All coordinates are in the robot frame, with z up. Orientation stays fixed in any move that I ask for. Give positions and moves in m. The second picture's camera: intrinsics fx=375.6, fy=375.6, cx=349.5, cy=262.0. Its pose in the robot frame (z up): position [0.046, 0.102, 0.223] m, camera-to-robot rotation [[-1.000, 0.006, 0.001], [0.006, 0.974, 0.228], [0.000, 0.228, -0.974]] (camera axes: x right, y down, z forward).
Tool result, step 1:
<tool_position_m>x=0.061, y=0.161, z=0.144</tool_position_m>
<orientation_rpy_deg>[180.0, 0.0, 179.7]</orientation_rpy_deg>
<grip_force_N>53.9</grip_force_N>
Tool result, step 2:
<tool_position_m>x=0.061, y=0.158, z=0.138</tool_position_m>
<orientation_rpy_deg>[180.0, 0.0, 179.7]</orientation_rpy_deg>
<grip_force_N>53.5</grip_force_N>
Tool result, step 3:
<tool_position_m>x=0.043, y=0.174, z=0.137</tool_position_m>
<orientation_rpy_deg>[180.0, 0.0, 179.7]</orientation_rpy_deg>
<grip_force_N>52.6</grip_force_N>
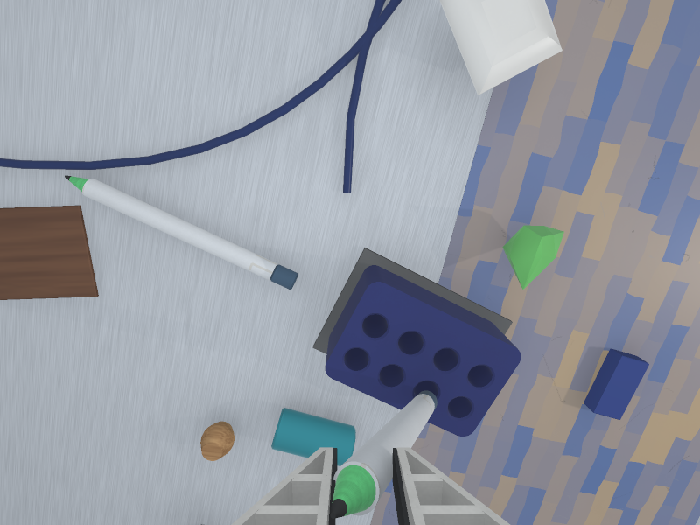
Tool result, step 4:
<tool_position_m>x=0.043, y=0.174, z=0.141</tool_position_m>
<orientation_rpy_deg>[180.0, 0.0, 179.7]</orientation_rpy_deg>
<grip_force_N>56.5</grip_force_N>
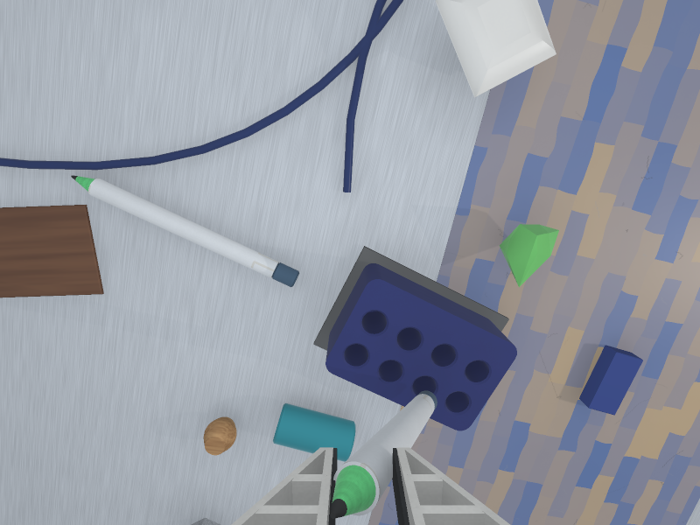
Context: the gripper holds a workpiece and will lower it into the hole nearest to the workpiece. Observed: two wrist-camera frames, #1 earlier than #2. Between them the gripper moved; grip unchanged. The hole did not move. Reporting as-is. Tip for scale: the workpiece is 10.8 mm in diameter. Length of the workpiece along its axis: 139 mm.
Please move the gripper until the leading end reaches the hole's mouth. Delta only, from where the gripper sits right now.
x=0.000, y=-0.003, z=-0.007
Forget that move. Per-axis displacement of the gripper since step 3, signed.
x=0.000, y=0.000, z=0.004
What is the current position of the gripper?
x=0.043, y=0.174, z=0.141
